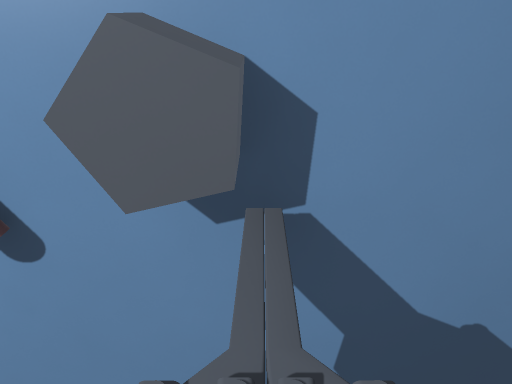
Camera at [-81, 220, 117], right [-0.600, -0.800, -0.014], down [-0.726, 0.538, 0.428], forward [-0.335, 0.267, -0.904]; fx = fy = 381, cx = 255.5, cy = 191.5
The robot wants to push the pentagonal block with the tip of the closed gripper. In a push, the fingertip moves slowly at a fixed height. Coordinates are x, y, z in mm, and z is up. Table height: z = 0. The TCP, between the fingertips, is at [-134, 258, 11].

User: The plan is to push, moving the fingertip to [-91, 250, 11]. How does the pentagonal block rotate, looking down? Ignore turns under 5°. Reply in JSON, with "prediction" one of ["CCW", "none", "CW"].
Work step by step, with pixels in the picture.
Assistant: The push goes from [264, 236] to [195, 113].
In the picture, it goes mostly up.
The center of mass is at [163, 113].
The push's line passes right of the center of mass.
Pushing up, right of the center of mass, turns it counterclockwise.
Answer: {"prediction": "CCW"}

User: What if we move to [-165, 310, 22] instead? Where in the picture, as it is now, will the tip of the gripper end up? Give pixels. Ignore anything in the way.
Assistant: [198, 382]

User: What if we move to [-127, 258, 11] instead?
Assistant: [250, 219]

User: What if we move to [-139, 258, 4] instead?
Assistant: [271, 232]

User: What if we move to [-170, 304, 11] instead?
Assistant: [224, 358]

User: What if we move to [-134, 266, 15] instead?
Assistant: [245, 254]
